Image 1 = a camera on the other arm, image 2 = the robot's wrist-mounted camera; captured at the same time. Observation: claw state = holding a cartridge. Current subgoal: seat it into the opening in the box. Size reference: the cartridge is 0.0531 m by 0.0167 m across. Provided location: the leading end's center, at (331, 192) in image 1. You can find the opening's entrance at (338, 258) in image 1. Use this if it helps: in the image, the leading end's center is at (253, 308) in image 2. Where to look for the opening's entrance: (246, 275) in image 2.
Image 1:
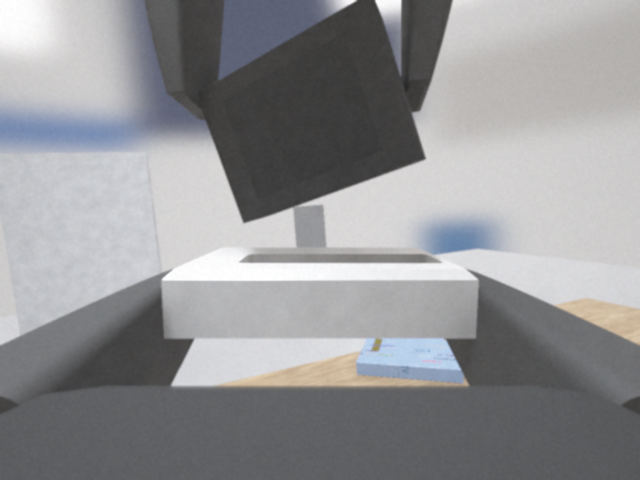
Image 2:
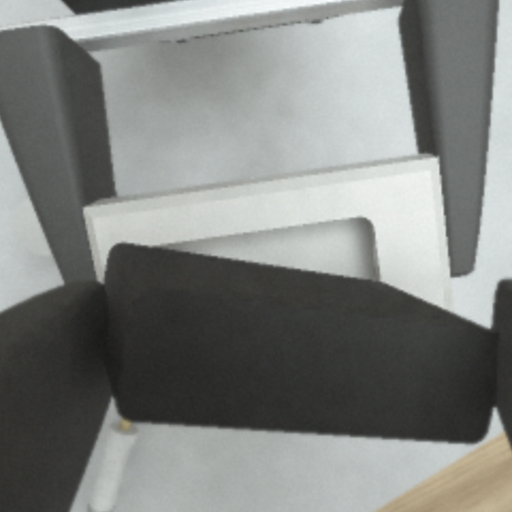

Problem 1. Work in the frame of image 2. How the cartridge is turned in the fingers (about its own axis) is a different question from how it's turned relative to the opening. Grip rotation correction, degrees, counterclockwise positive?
+12°
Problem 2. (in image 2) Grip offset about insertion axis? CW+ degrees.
+12°
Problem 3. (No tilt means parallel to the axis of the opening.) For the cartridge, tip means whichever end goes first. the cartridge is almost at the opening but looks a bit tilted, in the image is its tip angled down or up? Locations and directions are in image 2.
its tip is angled down.
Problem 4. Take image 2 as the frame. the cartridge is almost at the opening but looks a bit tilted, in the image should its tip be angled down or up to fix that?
its tip should be angled up.
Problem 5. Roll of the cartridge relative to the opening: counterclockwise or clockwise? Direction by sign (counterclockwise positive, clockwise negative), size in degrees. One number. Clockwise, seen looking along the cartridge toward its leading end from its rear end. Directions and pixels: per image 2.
-20
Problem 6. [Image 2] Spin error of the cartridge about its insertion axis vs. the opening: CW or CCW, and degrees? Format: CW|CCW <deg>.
CW 20
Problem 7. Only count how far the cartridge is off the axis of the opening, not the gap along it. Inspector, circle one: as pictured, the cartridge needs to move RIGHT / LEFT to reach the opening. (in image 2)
Left
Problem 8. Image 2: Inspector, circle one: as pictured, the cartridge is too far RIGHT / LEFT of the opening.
Right
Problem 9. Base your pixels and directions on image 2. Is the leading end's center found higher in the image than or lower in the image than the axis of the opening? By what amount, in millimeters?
lower, 2 mm
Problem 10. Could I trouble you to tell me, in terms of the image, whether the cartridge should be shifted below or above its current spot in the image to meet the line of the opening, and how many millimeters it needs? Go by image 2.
Above, 2 mm
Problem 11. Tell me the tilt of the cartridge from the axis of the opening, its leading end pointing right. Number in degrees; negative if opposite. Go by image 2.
-19
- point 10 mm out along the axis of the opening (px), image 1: (339, 222)
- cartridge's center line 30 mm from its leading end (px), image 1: (295, 88)
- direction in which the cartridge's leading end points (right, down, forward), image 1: [0.33, 0.94, 0.09]
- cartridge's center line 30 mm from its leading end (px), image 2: (309, 356)
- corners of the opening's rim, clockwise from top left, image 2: (108, 252), (372, 214), (383, 298), (124, 334)
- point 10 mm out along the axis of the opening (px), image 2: (243, 287)
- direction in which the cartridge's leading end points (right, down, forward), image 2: [-0.34, -0.16, 0.93]
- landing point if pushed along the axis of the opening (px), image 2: (258, 283)
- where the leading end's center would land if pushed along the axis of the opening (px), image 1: (331, 257)
